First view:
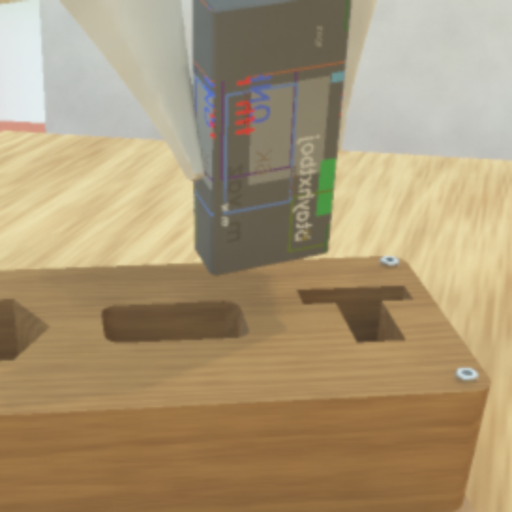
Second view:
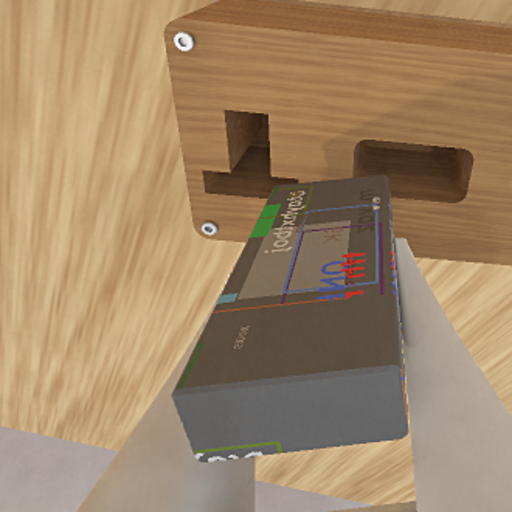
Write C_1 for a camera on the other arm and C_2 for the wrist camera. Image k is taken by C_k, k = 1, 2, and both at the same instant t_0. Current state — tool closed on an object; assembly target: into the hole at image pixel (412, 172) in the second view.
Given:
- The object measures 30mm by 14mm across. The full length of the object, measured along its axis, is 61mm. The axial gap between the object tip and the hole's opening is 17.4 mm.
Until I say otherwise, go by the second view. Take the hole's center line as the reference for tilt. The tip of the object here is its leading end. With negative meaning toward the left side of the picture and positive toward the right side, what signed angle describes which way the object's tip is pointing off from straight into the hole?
-3.1°
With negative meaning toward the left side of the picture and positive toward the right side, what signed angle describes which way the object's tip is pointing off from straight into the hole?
-3.1°
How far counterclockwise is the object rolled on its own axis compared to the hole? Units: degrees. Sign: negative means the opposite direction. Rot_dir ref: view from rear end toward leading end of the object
10.6
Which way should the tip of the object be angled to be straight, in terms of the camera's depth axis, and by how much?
Toward the camera, 7.3°
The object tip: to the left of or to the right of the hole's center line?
Left
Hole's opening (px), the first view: (174, 321)
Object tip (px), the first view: (260, 250)
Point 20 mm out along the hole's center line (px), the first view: (176, 246)
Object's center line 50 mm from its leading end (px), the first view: (269, 44)
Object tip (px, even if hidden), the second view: (334, 203)
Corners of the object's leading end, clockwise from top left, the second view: (274, 186), (386, 175), (390, 218), (283, 229)
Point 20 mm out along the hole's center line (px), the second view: (412, 211)
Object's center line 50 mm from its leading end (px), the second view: (306, 351)
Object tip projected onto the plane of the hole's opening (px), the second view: (342, 169)
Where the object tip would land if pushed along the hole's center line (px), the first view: (256, 315)
